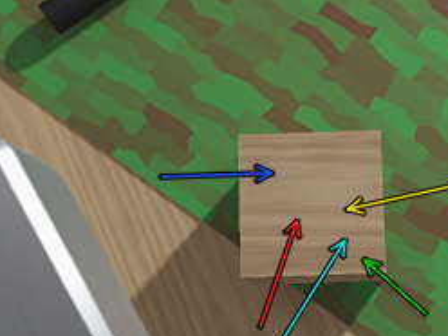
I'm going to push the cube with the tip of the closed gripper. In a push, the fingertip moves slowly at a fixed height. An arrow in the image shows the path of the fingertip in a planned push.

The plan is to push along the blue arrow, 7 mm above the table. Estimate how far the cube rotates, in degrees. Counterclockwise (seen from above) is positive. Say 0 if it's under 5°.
-17
